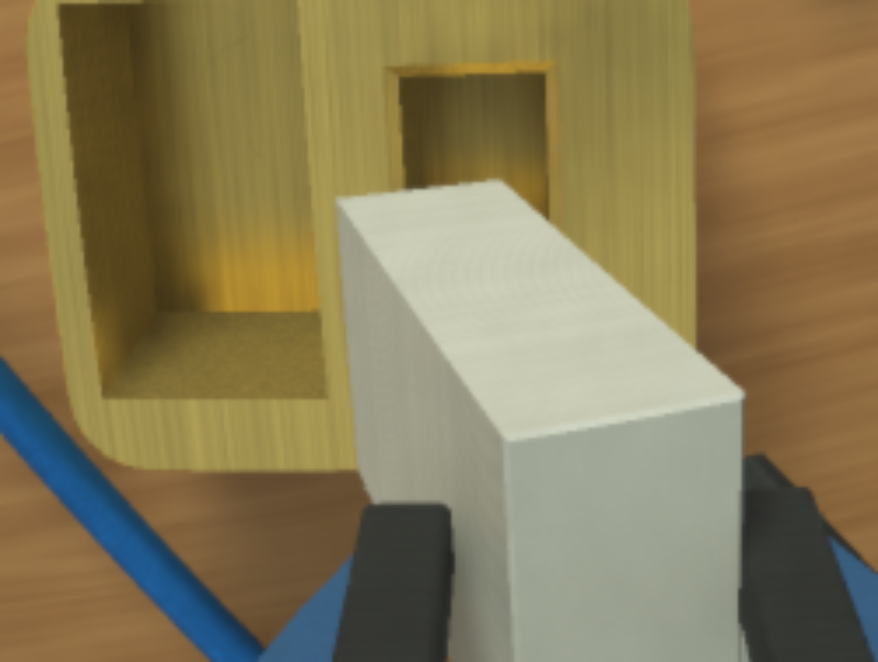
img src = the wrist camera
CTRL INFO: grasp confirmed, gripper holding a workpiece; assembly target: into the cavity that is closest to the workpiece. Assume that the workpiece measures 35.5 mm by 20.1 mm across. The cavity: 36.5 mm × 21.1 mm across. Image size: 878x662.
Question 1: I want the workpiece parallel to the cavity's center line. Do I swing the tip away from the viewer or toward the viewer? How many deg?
toward, 4 degrees
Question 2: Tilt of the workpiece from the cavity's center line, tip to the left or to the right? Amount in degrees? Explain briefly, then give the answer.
Tip at (426,327)
50 mm back along its center line: (557,509)
If it were straight, that would be at (393,528)
The difference has a component of 160.8 px to the right
At about 10.89 px/mm, that's 160.8 / 10.89 = 14.8 mm
Its tail end leans asin(14.8 / 50) = 17° that way, so its tip points to the left
=> left, 17 degrees
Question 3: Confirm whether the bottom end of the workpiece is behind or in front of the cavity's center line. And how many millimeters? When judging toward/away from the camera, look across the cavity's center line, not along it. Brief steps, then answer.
Tip at (426,327), cavity at (476,200)
Gap along the axis ≈ 37.4 mm
Pushed straight in, it lands at (442,232)
Its miss has a component of 36.4 px away from the viewer
Scale that way ≈ 6.54 px/mm
Offset = 36.4 / 6.54 = 5.6 mm
=> behind, 5.6 mm
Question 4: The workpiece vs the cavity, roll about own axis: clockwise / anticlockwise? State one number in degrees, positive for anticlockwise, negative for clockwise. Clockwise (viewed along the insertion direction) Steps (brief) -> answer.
Across its tip, its midline runs from (346,338) to (505,316)
Matched to the cavity, that would run from (346,338) to (505,316)
So it's rolled about 0°
=> 0
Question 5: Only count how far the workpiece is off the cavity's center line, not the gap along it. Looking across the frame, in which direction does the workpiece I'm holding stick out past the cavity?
To the left.
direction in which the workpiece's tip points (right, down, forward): [-0.32, -0.16, 0.93]
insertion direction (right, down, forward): [-0.02, -0.19, 0.98]
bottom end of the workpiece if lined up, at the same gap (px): (466,290)
